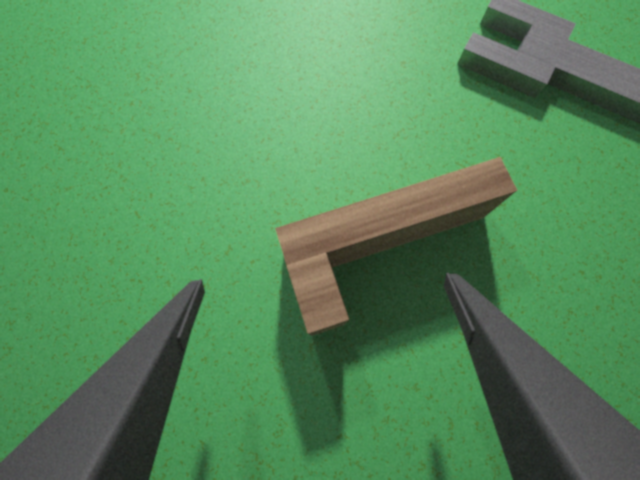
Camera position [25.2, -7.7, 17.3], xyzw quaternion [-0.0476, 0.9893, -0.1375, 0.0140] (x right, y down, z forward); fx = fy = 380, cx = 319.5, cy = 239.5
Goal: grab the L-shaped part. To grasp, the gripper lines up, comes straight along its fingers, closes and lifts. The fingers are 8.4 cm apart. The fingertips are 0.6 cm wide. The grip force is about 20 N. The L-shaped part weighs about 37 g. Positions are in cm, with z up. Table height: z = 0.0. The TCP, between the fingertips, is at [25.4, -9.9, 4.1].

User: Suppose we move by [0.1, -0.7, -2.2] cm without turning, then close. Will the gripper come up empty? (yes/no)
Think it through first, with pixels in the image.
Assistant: Open fingertips: [220, 277] and [426, 272]
Their height above the table: 1.9 cm
Way in: clear.
The fingers overlap it by 2.4 cm from their tips.
Width at the pads: 2.2 cm
Once gripped, the pads press on it head-on.
Weight: about 37 g
Center of mass: [375, 237]
The pads can hold that.
Answer: no
